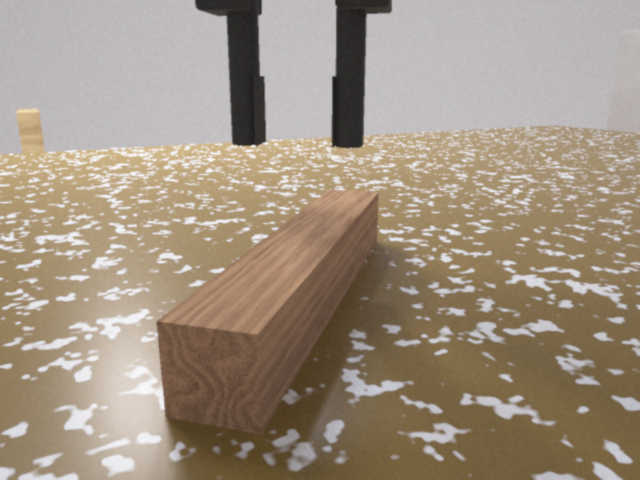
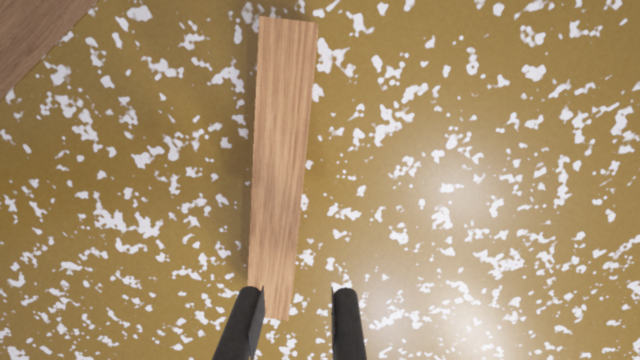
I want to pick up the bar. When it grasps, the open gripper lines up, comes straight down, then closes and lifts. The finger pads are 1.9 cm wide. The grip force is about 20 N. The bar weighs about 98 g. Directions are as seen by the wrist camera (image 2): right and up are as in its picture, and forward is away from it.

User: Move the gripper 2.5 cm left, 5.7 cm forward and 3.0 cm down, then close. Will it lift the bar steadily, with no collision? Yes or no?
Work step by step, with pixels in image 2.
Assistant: Open fingertips: (245, 309) and (294, 310)
Their height above the table: 1.6 cm
Way in: clear.
The fingers overlap it by 1.4 cm from their tips.
Width at the pads: 2.9 cm
Once gripped, the pads press on it head-on.
Weight: about 98 g
Center of mass: (279, 184), 9.3 cm horizontally from the middle of where it's gripped
The pads can hold that.
Answer: Yes

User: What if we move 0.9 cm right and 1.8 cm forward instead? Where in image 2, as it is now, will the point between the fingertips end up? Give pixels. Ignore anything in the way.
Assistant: (315, 288)
